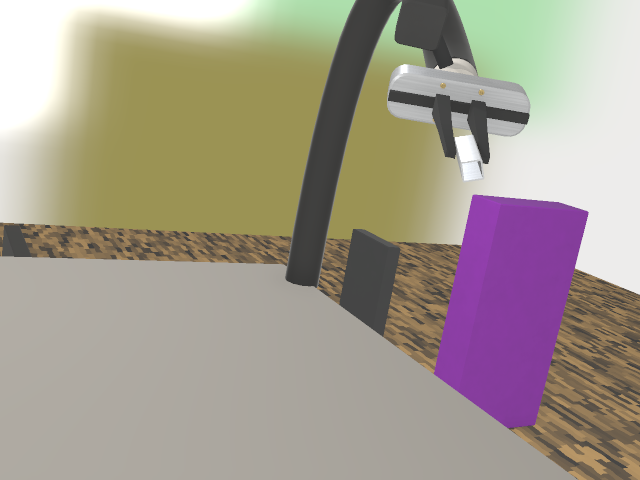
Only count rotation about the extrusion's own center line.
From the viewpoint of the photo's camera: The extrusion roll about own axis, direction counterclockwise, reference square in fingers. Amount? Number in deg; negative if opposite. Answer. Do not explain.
20
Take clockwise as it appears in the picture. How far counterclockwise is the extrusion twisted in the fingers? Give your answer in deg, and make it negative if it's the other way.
20
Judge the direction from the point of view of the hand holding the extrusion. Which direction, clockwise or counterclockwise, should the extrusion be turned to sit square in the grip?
Counterclockwise
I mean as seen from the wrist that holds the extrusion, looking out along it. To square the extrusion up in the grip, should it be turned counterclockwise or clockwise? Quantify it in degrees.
Counterclockwise, 20°
